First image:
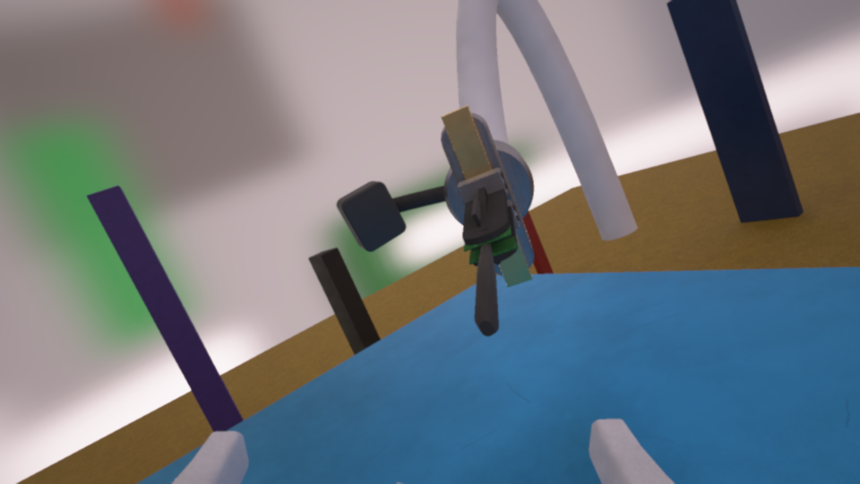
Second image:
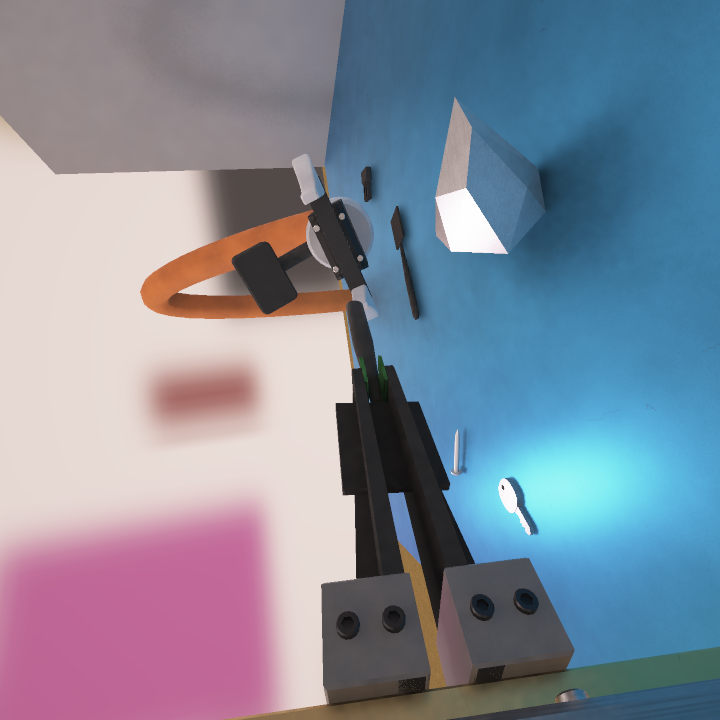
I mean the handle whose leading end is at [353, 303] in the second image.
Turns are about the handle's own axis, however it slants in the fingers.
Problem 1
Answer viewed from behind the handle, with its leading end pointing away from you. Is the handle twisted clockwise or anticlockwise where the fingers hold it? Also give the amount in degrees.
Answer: Clockwise, 5.2 degrees
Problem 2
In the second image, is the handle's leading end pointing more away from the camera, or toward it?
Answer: Away
